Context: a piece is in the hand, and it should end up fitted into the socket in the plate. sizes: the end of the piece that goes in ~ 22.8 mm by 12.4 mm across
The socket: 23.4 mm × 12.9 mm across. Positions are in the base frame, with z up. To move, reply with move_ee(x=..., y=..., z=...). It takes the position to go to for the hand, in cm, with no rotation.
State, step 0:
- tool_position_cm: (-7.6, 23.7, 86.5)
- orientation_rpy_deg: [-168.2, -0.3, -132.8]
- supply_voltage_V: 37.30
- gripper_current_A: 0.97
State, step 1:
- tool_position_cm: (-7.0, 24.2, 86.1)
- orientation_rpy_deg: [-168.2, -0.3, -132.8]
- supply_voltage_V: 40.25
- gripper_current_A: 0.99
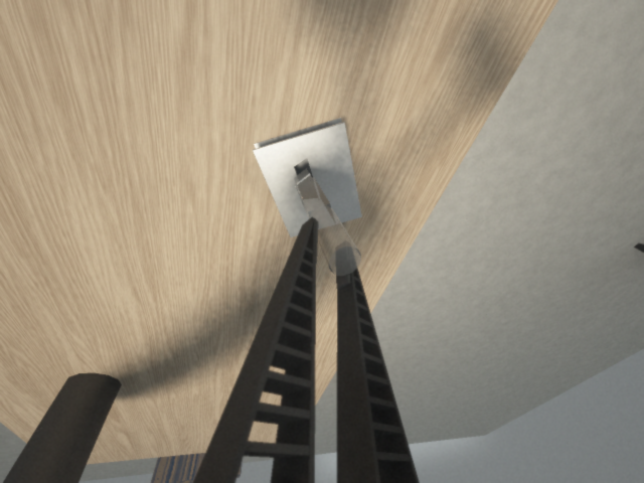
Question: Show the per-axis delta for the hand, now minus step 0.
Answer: (0.6, 0.5, -0.4)
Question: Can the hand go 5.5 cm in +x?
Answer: move_ee(x=-1.5, y=24.2, z=86.1)
